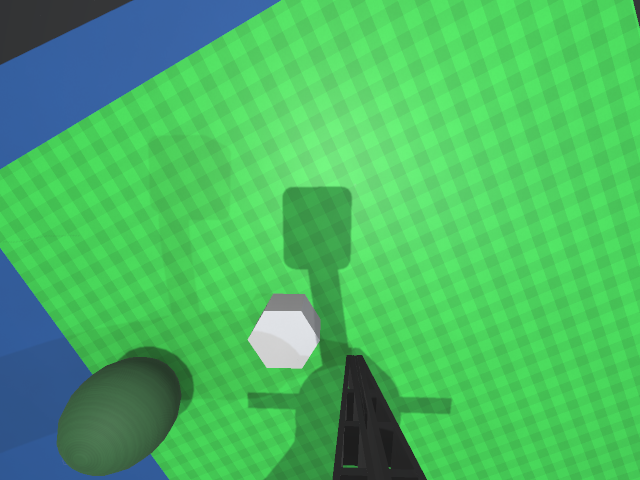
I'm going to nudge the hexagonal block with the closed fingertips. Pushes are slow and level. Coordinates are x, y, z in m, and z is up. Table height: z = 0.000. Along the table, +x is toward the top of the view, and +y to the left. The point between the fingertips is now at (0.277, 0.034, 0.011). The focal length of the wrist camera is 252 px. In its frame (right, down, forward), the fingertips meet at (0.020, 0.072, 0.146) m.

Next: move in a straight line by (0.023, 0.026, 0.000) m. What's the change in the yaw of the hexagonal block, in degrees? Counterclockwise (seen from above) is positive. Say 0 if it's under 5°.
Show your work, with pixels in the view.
The push goes from (354, 363) to (308, 326).
In the view, it goes mostly left.
The center of mass is at (286, 328).
The push's line passes above the center of mass.
Pushing left, above the center of mass, turns it counterclockwise.
Answer: 28

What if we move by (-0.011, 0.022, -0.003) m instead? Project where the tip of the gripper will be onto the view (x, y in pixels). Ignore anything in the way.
(316, 375)

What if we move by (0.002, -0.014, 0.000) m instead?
(378, 361)
